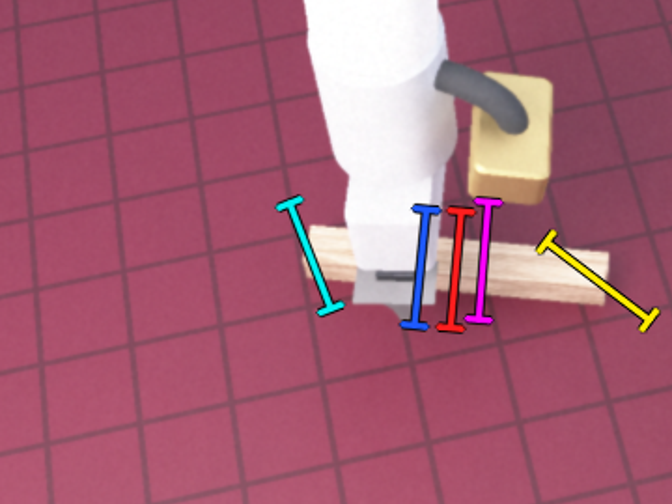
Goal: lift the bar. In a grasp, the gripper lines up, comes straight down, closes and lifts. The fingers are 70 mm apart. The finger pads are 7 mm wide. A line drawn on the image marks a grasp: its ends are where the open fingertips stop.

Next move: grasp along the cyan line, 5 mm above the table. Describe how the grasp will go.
It slips out as the fingers close.
